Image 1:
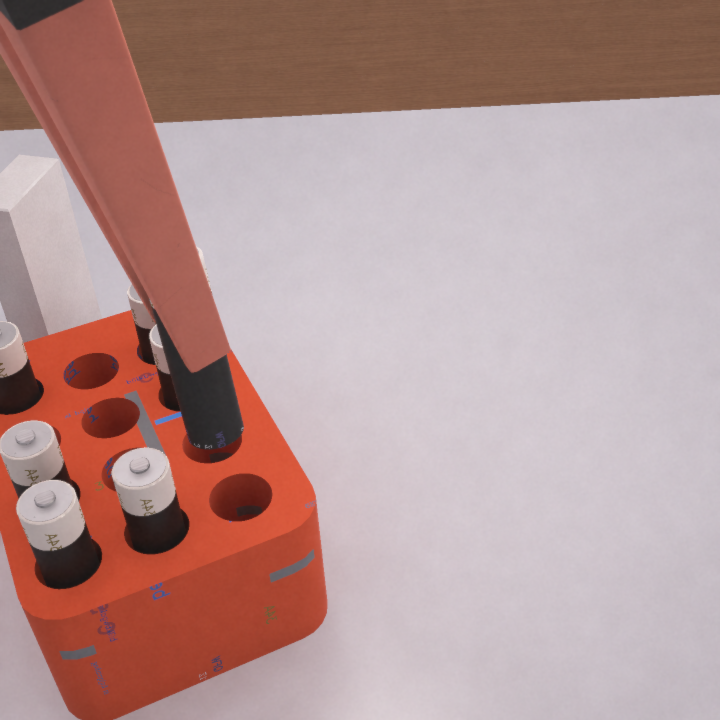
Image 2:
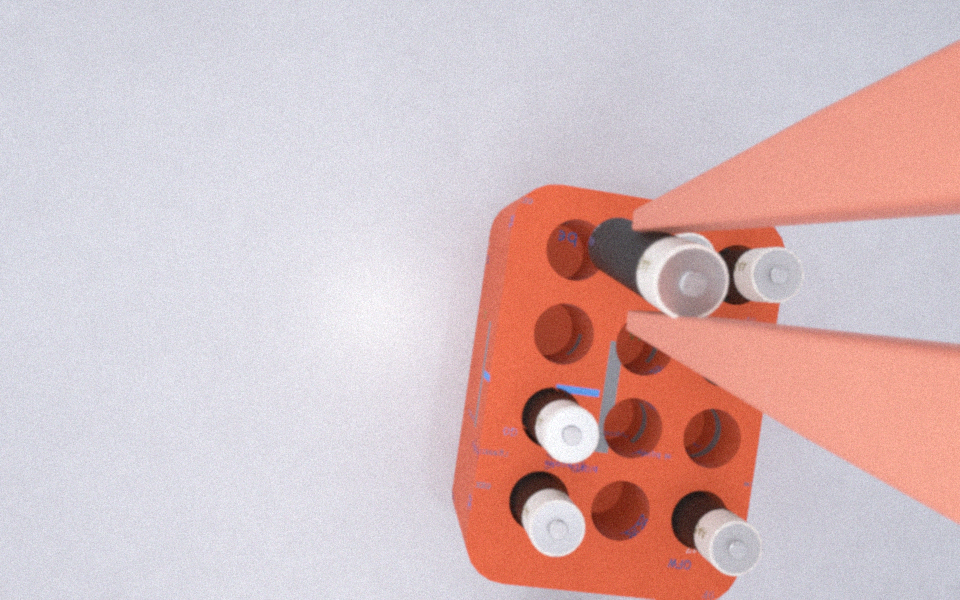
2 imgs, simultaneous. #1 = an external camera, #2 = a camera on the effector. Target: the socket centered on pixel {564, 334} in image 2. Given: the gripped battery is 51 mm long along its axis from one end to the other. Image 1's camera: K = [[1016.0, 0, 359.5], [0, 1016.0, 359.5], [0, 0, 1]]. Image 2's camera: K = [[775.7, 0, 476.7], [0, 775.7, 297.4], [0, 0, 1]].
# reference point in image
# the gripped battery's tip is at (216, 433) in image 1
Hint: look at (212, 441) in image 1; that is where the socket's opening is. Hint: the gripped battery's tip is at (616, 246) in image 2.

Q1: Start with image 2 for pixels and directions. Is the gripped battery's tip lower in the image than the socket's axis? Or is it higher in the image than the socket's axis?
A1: higher

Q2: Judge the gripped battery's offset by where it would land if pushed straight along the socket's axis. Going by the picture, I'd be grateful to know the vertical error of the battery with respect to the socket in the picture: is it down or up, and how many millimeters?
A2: Up, 23.5 mm

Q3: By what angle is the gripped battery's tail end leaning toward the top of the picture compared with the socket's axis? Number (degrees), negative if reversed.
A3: -10

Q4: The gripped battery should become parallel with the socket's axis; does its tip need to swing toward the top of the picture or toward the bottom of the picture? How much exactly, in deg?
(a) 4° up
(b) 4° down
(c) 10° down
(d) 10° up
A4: c

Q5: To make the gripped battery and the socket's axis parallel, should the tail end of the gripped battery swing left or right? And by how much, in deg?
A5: right, 1°
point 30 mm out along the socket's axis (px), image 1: (196, 363)
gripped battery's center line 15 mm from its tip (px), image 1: (203, 384)
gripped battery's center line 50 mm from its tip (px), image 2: (691, 283)
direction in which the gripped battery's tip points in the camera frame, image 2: [-0.10, -0.20, 0.97]
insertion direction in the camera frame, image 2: [-0.11, -0.03, 0.99]
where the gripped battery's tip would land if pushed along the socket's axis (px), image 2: (588, 249)
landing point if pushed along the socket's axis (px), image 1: (229, 502)
